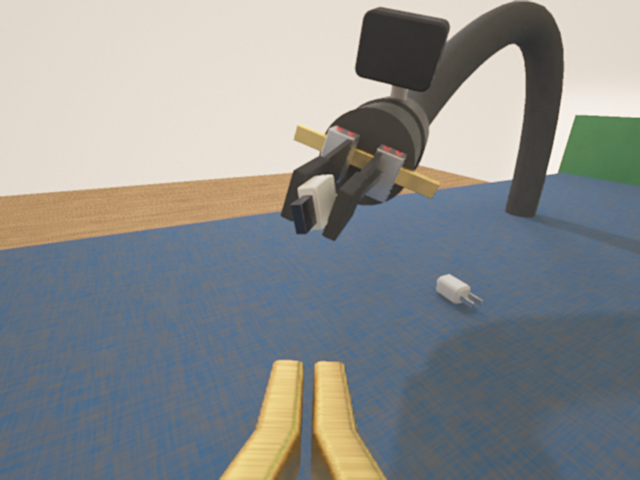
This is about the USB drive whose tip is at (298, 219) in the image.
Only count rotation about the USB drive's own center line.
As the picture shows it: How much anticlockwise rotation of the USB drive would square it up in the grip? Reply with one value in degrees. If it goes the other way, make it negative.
-28

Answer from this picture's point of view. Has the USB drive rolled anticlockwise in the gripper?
yes
